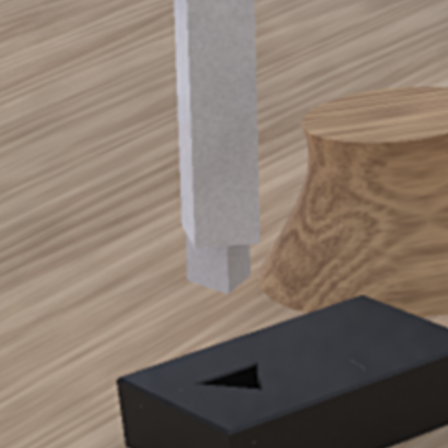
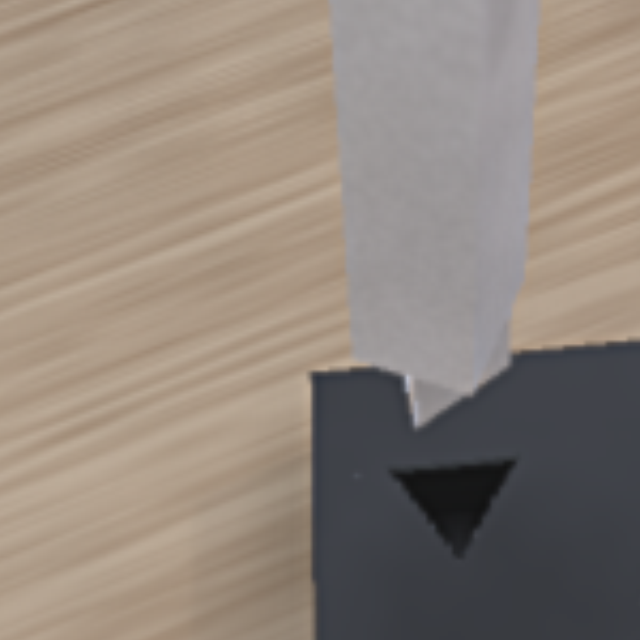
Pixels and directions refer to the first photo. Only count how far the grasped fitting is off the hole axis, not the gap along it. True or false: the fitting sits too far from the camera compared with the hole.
True
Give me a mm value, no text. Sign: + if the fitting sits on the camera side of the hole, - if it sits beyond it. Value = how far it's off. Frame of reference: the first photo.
-2
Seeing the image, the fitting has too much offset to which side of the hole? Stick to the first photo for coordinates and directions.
The left
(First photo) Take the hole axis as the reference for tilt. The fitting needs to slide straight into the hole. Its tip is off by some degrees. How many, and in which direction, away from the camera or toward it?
2.0 degrees, toward the camera.
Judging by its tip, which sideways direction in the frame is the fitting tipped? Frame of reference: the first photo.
Left
